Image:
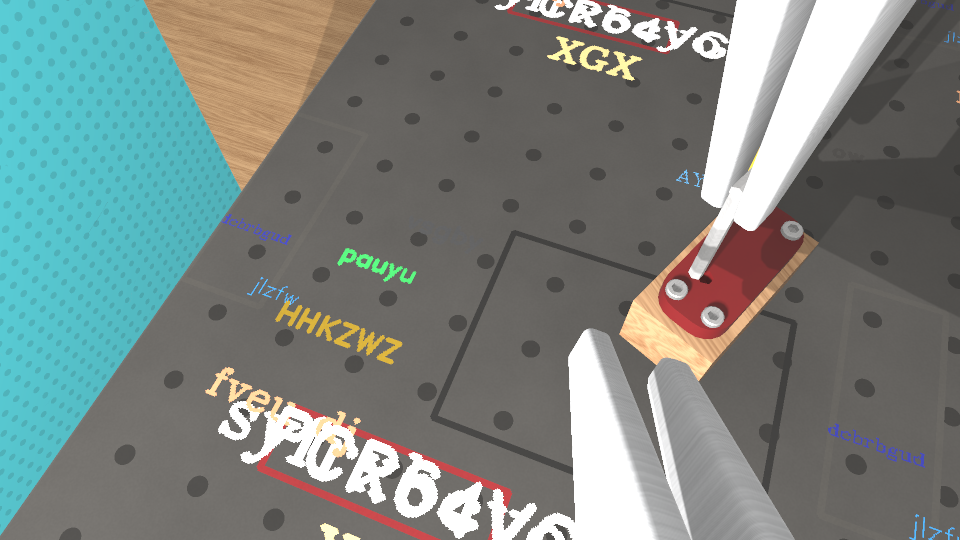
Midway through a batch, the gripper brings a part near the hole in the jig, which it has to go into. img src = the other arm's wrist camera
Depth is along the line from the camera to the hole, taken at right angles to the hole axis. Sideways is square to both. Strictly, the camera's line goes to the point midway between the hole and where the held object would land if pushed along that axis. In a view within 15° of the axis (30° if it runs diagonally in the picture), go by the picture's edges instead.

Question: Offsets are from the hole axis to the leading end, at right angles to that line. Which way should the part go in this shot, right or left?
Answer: It should go right.
